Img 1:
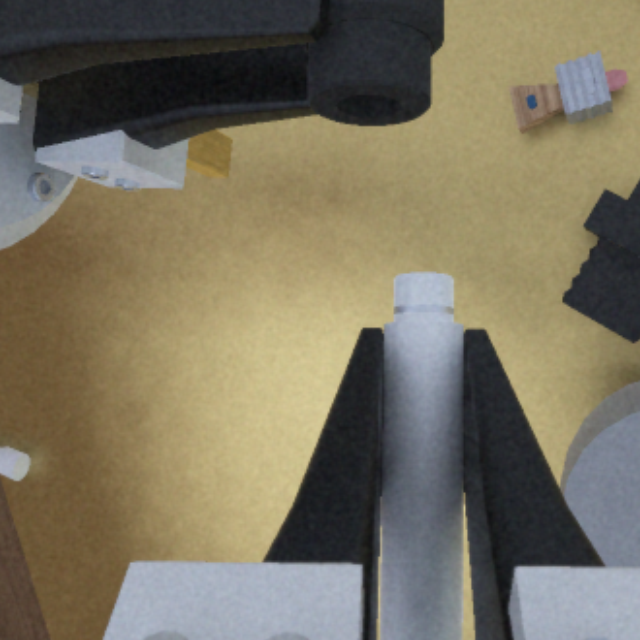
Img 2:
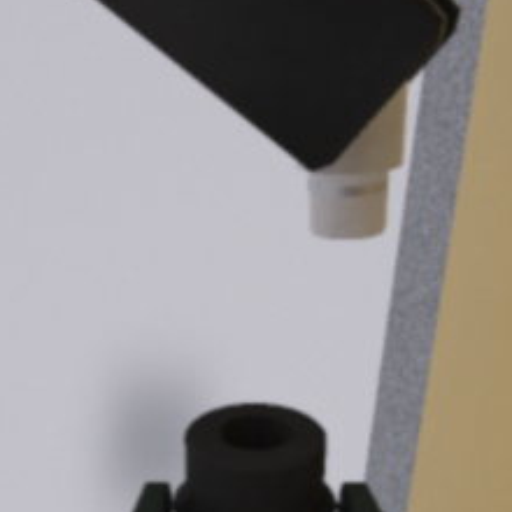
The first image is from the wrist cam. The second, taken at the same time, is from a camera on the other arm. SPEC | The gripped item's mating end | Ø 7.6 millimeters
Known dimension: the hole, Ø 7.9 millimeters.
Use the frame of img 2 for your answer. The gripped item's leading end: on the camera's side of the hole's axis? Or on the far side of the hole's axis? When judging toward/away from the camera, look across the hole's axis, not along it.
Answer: Far side

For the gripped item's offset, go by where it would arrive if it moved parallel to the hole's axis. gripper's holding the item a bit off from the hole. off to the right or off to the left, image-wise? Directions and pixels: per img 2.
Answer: to the right

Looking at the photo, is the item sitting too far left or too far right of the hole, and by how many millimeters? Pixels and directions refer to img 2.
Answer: Too far right, 8.2 mm
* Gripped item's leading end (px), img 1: (423, 277)
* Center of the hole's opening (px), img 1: (369, 106)
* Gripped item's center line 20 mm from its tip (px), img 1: (422, 434)
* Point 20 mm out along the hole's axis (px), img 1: (367, 270)
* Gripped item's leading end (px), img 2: (346, 230)
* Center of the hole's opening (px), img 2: (255, 432)
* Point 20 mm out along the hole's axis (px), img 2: (259, 241)
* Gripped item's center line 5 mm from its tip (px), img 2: (348, 176)
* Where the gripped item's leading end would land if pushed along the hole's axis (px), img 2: (334, 412)
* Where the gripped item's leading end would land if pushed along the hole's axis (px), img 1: (425, 125)

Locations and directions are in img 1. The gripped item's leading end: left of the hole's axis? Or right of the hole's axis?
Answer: Right
